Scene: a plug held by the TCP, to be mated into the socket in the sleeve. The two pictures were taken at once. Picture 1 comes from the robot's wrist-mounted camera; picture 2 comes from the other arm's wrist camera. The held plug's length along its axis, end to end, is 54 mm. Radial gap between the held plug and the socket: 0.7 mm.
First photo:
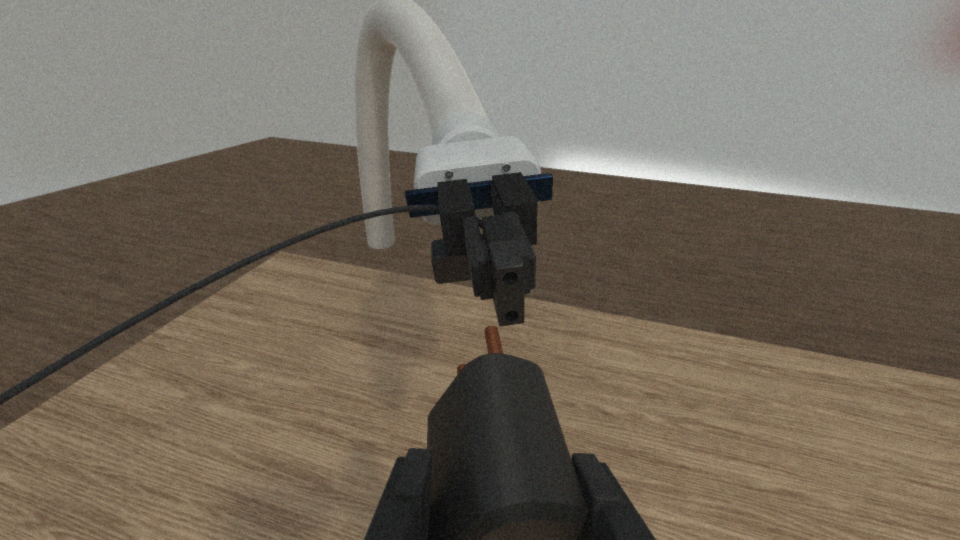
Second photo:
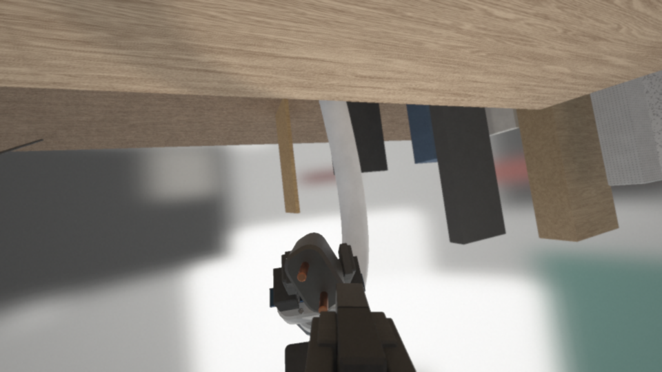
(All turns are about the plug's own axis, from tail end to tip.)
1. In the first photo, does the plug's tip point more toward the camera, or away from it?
Away

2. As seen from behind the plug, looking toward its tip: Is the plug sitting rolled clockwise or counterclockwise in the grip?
Clockwise

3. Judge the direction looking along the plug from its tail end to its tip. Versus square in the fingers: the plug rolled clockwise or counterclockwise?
Clockwise

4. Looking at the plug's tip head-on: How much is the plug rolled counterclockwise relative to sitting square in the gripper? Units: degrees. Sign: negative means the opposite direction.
+27

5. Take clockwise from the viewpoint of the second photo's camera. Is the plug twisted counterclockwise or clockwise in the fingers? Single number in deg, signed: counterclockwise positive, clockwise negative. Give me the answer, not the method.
+27
